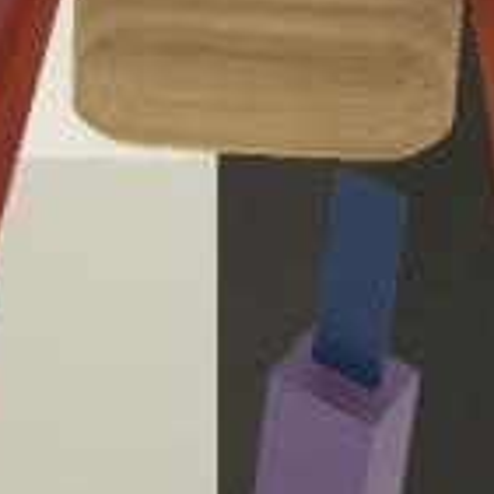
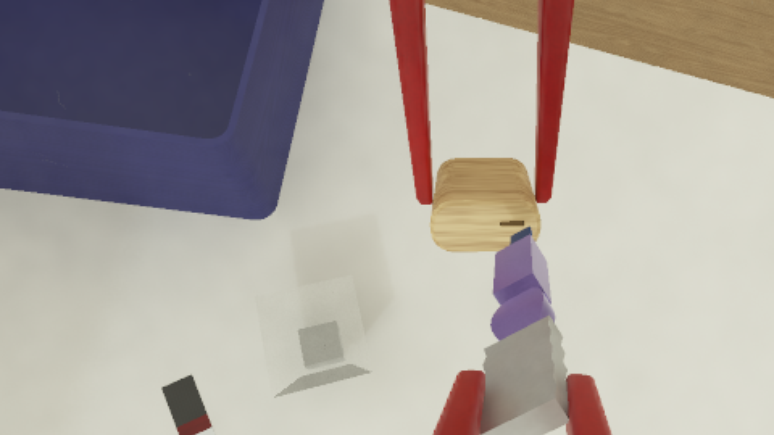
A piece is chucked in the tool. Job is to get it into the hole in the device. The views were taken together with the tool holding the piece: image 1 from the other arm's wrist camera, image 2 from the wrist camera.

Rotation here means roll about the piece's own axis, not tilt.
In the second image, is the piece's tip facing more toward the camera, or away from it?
away

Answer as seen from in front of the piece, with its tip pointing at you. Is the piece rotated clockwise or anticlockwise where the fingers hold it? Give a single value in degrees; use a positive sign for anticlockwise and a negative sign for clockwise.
-32
